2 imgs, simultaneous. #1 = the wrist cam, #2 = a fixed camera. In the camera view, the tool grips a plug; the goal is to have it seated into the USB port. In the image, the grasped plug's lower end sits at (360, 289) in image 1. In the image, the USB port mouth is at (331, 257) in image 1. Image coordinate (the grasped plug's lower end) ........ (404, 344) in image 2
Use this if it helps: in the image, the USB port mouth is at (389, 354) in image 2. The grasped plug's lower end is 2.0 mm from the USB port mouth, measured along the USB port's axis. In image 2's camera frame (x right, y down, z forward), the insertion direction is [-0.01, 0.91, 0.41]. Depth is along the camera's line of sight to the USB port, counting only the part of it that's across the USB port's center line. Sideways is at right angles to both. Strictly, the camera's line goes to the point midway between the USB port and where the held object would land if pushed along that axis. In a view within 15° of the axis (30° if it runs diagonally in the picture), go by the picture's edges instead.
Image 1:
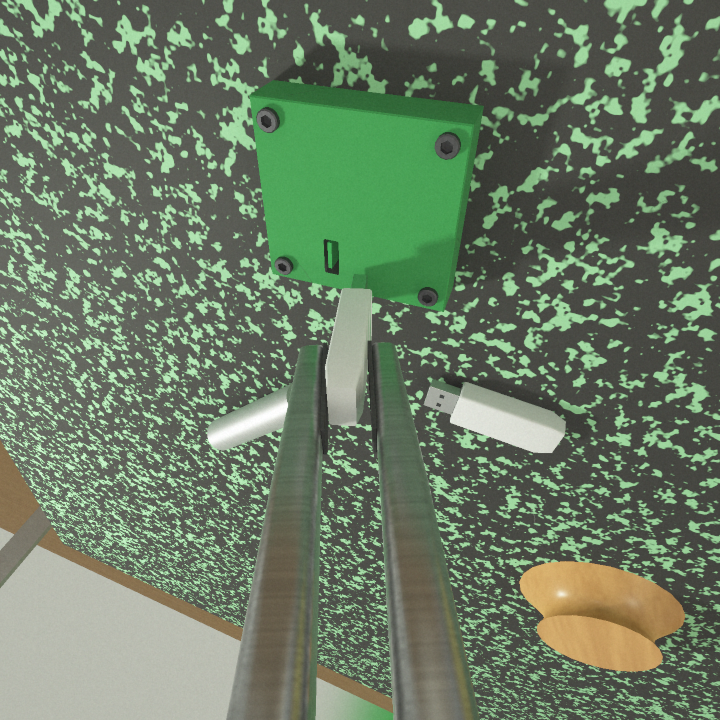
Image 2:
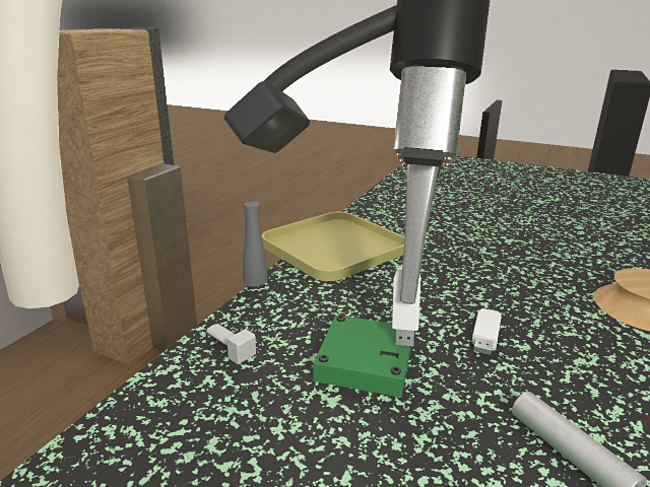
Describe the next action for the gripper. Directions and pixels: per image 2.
Tilt the plug's rear end 2.4 deg right and 14.4 deg towards the camera, pivoting on its tip. Roll it 2.2 deg clockwise, as seen from its rear end. Move the plug 10 mm left and 10 mm towards the camera. Then push it straight in.

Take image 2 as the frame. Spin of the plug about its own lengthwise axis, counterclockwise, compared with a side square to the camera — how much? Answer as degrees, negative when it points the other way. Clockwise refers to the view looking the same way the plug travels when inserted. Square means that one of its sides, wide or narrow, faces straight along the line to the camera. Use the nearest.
-3.0

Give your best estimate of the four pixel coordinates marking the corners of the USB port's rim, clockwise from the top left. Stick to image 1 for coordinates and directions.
(323, 238), (338, 241), (339, 275), (324, 272)

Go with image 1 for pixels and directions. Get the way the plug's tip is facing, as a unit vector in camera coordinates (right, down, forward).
[0.09, -0.64, 0.77]

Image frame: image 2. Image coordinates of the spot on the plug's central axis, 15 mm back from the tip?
(405, 323)

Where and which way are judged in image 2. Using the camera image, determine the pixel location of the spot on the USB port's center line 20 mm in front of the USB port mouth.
(391, 328)

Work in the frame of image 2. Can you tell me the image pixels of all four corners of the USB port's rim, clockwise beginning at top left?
(380, 350), (399, 353), (398, 358), (379, 354)

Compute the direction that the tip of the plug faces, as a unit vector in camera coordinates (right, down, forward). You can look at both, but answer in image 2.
[-0.01, 0.99, 0.17]

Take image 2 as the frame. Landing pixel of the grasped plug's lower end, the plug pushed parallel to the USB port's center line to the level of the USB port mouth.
(404, 347)

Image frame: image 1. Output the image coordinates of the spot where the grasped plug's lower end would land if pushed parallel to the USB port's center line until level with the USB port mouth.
(362, 286)

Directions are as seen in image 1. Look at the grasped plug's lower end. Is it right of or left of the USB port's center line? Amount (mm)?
14 mm right

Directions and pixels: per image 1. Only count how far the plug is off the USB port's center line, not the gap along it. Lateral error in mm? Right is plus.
14 mm
